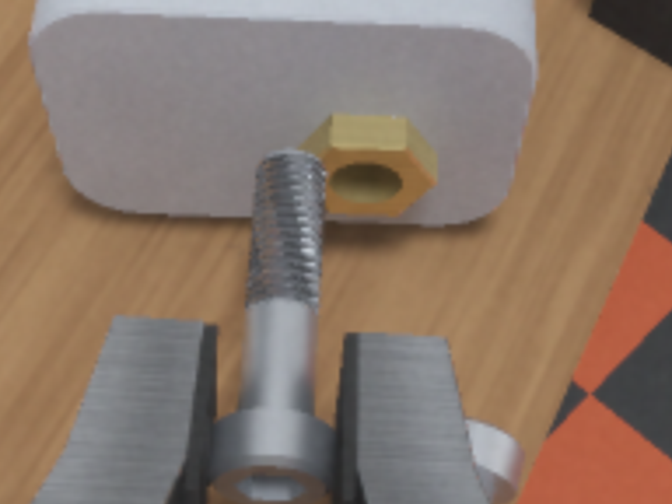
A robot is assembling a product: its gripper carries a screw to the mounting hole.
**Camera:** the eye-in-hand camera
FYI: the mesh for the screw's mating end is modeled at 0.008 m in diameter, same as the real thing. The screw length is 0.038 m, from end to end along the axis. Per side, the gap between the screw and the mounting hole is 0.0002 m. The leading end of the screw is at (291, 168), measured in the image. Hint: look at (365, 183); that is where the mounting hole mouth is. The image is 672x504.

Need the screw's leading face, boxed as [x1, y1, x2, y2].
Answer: [257, 147, 326, 188]

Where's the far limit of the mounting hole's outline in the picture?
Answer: (364, 203)

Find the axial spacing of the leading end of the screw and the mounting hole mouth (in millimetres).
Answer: 2.5

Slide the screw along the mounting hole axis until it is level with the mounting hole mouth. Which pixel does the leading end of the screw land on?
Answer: (292, 150)

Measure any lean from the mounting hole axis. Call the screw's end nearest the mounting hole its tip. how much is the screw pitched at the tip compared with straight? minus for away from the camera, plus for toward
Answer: -2°

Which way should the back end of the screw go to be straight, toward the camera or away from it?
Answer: Away from the camera, by 2°.

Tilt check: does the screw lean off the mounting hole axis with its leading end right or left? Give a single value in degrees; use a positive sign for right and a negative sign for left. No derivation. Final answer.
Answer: 0

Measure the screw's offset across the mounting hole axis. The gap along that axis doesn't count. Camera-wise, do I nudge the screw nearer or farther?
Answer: farther

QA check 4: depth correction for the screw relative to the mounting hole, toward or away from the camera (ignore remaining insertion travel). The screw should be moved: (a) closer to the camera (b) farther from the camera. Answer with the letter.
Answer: b

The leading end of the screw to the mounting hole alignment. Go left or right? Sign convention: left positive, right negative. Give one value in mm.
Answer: -8.5

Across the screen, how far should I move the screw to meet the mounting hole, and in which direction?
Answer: 8.5 mm to the right
